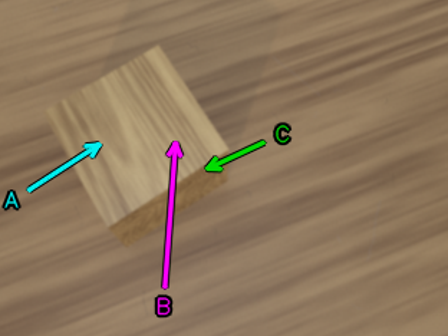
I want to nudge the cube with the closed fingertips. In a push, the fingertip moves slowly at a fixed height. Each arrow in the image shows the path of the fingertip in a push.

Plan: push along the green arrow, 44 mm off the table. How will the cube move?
It slides, and turns clockwise by about 15° (seen from above).
